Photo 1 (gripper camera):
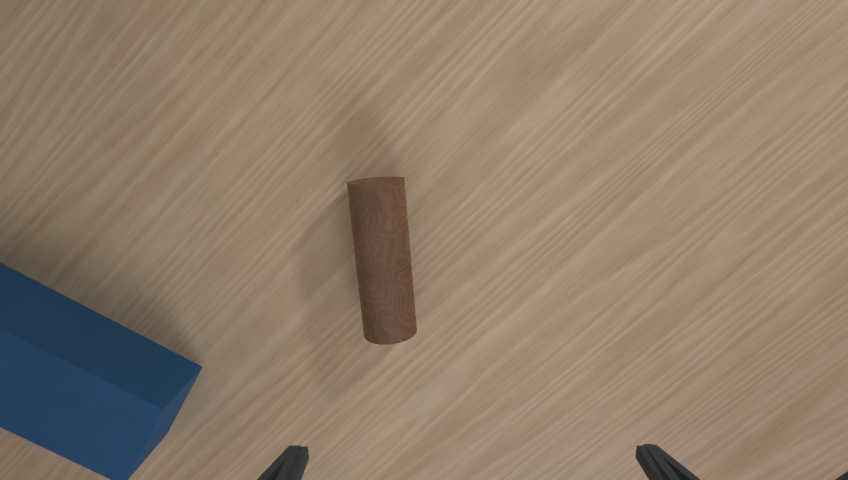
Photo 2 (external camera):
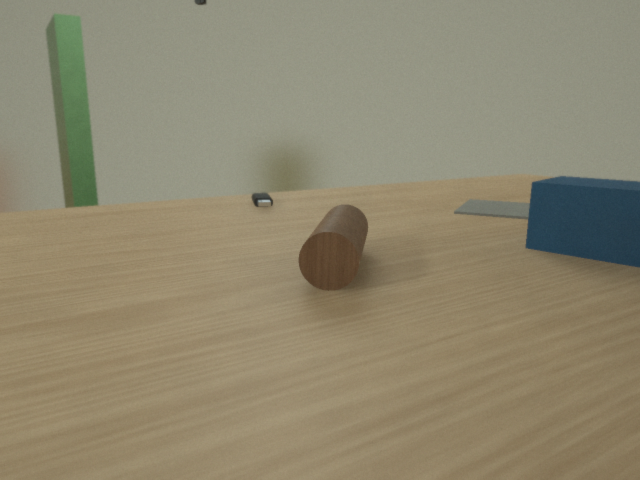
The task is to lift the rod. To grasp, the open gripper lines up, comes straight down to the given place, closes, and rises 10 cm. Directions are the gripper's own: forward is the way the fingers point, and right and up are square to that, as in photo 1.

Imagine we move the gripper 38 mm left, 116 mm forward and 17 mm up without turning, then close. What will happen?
The fingers miss it, and close on air.
